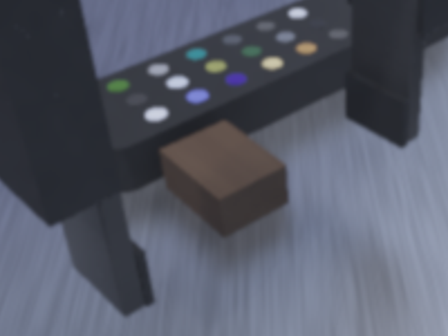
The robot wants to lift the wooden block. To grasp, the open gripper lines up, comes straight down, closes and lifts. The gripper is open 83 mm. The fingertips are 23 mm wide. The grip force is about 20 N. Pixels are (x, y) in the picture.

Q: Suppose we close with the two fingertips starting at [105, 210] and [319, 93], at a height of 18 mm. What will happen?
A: The fingers miss it, and close on air.
